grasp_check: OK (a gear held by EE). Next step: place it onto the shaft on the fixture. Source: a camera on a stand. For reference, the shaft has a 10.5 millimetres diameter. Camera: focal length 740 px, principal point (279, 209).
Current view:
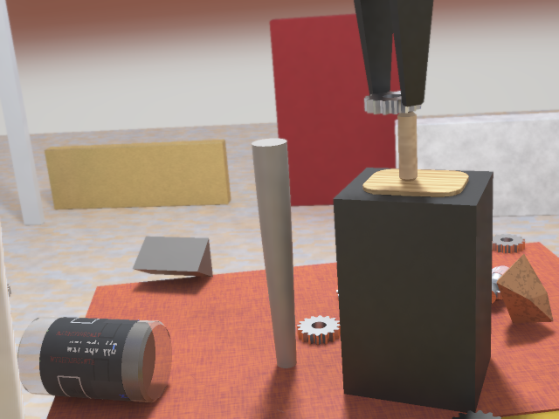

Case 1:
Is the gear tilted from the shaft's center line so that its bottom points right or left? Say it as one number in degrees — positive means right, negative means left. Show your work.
Bottom at (393, 108)
10 mm back along its center line: (392, 90)
If it were straight, that would be at (392, 90)
The difference has a component of 0.2 px left
At about 1.85 px/mm, that's 0.2 / 1.85 = 0.1 mm
Its upper end leans asin(0.1 / 10) = 1° that way, so its bottom points right
Answer: 1

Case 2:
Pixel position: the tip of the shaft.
(406, 111)

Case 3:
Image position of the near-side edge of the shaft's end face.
(406, 112)

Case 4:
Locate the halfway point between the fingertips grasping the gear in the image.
(395, 101)

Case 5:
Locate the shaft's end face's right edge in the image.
(412, 111)

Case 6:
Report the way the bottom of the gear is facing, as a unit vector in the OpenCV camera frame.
[0.09, 0.95, 0.31]

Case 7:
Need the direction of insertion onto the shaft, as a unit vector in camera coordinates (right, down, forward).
[0.07, 0.95, 0.30]

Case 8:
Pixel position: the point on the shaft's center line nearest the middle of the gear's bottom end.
(406, 106)

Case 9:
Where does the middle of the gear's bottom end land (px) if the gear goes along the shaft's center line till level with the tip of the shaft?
(393, 113)

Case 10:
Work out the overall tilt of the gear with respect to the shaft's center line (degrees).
1°
